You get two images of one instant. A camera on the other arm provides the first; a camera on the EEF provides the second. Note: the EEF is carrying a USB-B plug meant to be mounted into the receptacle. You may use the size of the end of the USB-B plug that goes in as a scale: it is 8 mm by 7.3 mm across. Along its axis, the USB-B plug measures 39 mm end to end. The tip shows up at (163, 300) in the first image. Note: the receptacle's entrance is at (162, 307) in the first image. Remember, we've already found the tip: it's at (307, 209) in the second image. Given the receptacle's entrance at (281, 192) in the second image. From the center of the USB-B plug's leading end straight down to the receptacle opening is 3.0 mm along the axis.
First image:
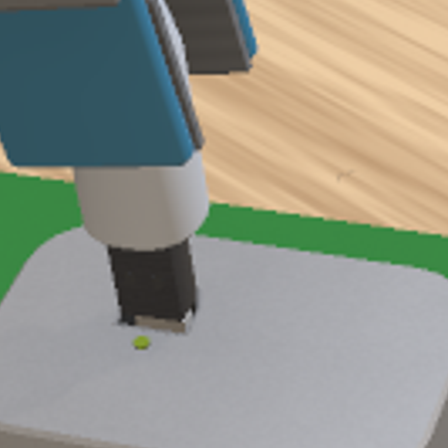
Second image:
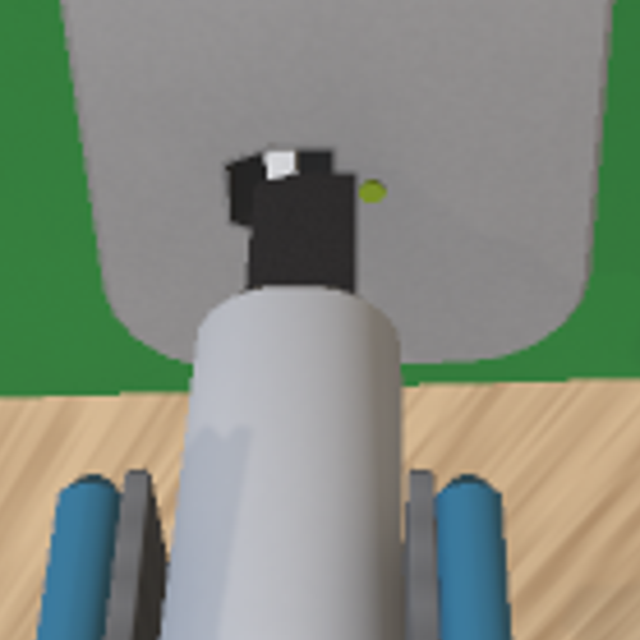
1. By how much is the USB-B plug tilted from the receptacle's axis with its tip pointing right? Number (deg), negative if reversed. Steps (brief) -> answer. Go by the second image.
Tip at (307, 209)
20 mm back along its center line: (293, 465)
If it were straight, that would be at (304, 457)
The difference has a component of 10.6 px left
At about 16.54 px/mm, that's 10.6 / 16.54 = 0.6 mm
Its rear end leans asin(0.6 / 20) = 2° that way, so its tip points right
Answer: 2

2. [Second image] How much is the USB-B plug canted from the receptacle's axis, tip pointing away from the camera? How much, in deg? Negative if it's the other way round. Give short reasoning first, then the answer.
If it were straight, the USB-B plug would be seen about 46° from end-on
It's seen about 48° from end-on
Its rear end leans 48 - 46 = 2° farther from the camera, so its tip points closer to the camera
Answer: -2

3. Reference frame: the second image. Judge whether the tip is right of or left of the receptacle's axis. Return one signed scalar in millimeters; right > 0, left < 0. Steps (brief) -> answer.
Tip at (307, 209), receptacle at (281, 192)
Gap along the axis ≈ 3.0 mm
Pushed straight in, it lands at (307, 178)
Its miss has a component of 25.6 px right
Scale that way ≈ 13.51 px/mm
Offset = 25.6 / 13.51 = 1.9 mm
Answer: 1.9
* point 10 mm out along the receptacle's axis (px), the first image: (150, 241)
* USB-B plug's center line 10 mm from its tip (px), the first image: (150, 231)
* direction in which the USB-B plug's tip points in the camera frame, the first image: [0.09, 0.71, 0.70]
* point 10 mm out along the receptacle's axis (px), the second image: (278, 300)
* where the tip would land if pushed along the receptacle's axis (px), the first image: (166, 319)
